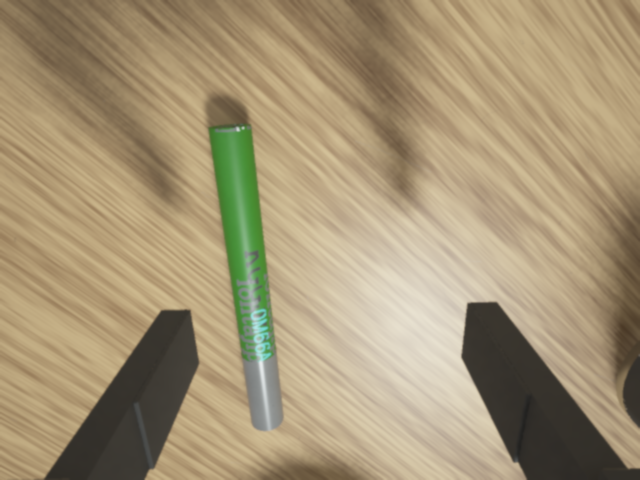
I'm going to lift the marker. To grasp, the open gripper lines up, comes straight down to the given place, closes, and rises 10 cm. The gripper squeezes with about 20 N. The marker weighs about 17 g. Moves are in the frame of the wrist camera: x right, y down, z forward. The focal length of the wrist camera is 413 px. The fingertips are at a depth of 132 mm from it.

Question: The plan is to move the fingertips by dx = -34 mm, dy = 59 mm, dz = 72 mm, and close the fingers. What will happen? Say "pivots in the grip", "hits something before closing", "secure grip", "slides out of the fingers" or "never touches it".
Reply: secure grip
